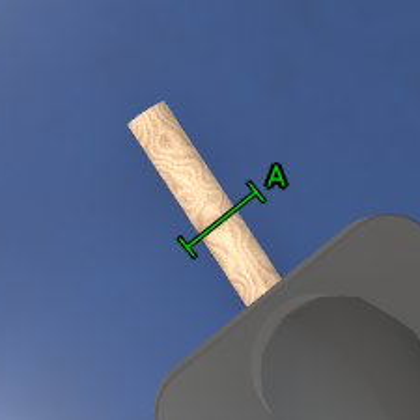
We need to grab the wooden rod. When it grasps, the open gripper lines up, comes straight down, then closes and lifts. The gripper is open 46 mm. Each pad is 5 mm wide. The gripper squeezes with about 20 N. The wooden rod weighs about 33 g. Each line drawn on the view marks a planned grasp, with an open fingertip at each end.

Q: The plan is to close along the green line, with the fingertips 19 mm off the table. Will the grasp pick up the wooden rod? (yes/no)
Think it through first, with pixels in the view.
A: Open fingertips: [187, 247] and [256, 192]
Way in: clear.
The fingers overlap it by 4 mm from their tips.
They meet a corner or a slope.
That's too steep for friction to hold.
Answer: no
